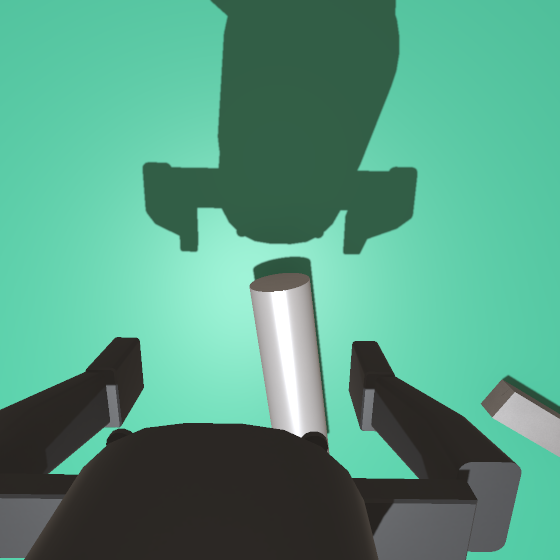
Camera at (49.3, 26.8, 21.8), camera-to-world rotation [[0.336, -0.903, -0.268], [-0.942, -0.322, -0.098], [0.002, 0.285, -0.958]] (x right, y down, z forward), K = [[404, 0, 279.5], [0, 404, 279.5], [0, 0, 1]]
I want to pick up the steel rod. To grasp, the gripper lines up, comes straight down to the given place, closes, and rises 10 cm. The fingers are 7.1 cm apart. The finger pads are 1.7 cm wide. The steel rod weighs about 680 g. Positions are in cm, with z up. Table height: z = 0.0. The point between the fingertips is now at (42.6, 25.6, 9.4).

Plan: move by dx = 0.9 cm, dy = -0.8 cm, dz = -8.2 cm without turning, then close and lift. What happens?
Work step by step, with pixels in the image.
Open fingertips: (211, 278) and (344, 281)
Their height above the table: 1.2 cm
Way in: clear.
The fingers overlap it by 2.0 cm from their tips.
Width at the pads: 3.3 cm
Once gripped, the pads press on it about 5° from head-on.
Weight: about 680 g
Center of mass: (292, 375), 5.3 cm horizontally from the middle of where it's gripped
That's more twist than the pads can resist.
Answer: It swings in the fingers, since they grip too far from its center of mass.

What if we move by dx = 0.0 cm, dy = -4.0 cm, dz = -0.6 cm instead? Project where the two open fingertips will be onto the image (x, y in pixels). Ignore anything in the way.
(255, 387) and (449, 390)

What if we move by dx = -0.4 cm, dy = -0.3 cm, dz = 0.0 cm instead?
(148, 376) and (354, 379)

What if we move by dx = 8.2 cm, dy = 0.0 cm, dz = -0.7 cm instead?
(216, 122) and (449, 127)
